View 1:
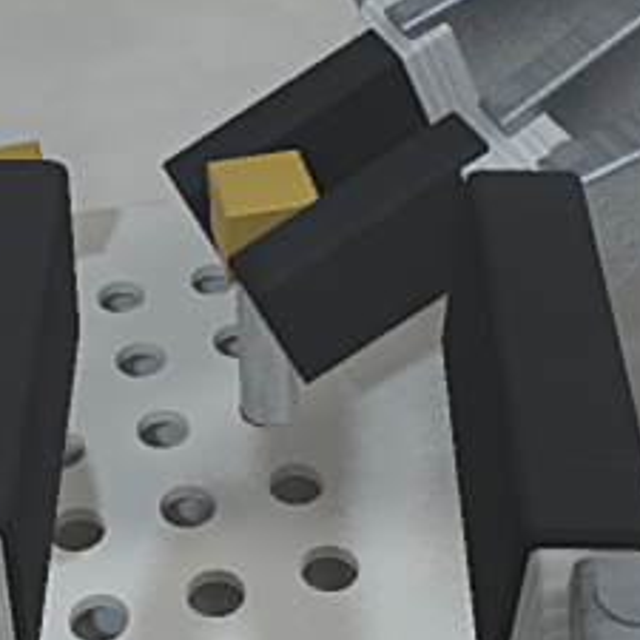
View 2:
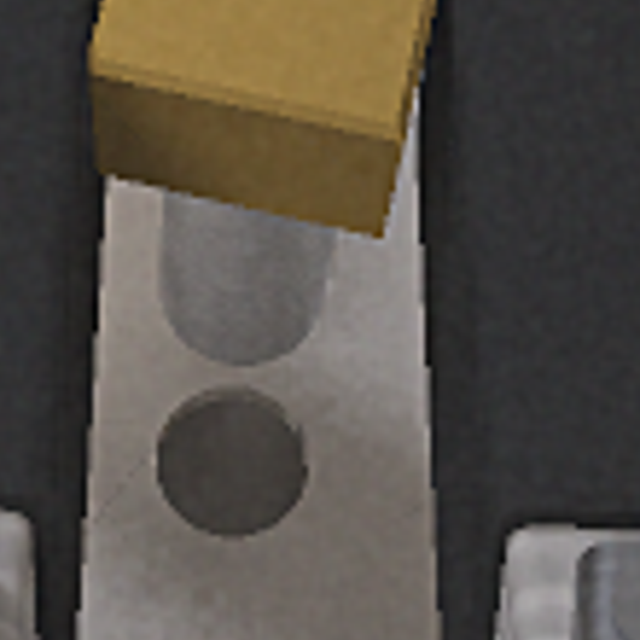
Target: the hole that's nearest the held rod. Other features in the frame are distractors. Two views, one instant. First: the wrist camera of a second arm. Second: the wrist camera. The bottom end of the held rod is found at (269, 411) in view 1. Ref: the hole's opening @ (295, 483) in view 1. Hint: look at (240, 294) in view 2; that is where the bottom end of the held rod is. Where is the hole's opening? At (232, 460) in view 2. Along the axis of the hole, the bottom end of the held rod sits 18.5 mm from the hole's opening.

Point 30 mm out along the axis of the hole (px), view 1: (295, 350)
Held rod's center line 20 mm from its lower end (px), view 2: (255, 166)
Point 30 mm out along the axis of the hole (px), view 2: (239, 307)
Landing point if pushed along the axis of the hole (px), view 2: (236, 389)
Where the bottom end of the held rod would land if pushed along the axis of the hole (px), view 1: (270, 491)
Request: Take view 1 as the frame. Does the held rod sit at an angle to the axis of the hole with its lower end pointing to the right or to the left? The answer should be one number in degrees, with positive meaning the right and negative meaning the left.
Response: 0.6
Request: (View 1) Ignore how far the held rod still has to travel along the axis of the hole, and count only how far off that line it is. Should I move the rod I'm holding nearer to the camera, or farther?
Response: I should move it farther.
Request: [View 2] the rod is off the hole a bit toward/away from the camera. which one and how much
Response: away, 4 mm
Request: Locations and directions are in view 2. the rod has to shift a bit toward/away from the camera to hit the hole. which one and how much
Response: toward, 4 mm
